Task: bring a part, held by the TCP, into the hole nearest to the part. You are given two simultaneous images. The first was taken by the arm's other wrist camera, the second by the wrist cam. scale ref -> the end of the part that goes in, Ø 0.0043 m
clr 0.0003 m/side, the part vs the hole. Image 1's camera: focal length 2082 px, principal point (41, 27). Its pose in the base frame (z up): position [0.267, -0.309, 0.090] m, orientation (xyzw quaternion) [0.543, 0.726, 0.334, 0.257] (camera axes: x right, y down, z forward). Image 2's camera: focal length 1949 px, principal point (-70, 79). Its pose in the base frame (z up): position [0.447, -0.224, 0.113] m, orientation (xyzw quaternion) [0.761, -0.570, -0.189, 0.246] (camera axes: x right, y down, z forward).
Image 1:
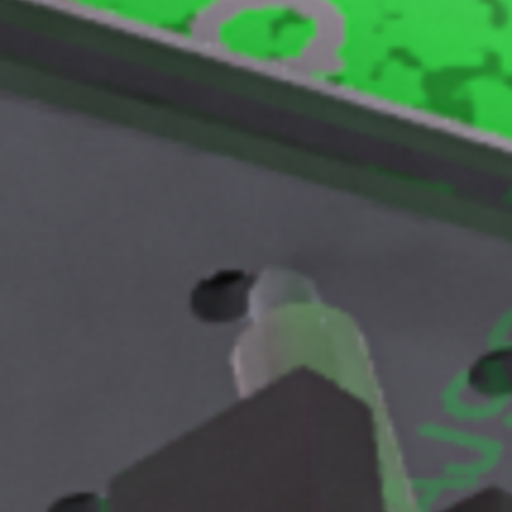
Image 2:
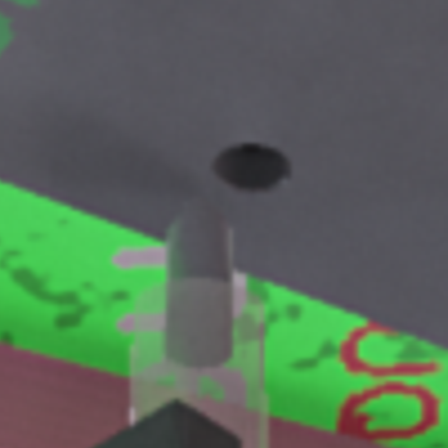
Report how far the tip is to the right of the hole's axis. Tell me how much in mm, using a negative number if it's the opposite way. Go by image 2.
-3.2

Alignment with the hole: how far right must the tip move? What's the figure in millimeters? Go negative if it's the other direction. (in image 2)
3.2

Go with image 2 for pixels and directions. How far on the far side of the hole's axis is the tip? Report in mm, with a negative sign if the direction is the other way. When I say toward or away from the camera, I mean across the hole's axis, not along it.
2.6

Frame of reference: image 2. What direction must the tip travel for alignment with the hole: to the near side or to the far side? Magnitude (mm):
near side, 2.6 mm
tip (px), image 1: (276, 275)
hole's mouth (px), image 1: (227, 298)
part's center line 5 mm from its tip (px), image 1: (290, 324)
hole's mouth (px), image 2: (250, 169)
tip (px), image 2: (200, 205)
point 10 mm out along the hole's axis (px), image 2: (249, 296)
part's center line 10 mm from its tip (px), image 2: (198, 339)
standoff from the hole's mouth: 1.1 mm
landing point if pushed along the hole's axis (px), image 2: (201, 191)
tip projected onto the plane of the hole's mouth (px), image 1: (273, 264)

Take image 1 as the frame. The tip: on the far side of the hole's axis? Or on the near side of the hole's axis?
near side

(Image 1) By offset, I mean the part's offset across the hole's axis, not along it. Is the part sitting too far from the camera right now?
No
